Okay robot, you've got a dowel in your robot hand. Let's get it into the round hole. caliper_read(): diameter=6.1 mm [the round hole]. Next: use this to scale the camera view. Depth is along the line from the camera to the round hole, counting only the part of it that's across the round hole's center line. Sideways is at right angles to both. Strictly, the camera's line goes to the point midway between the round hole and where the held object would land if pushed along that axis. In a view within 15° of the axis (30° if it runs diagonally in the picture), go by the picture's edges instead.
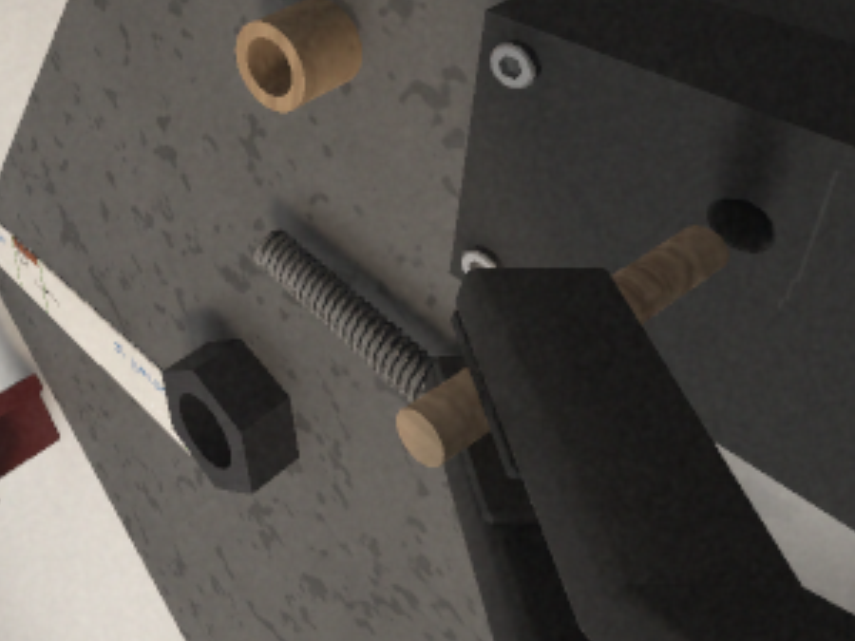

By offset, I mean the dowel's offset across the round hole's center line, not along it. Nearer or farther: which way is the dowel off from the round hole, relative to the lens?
Farther
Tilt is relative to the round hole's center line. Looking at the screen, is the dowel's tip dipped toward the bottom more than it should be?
Yes
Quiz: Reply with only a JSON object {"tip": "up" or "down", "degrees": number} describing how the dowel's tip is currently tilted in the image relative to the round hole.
{"tip": "down", "degrees": 4.6}
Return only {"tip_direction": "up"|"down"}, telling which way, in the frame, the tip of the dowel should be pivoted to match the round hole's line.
{"tip_direction": "up"}
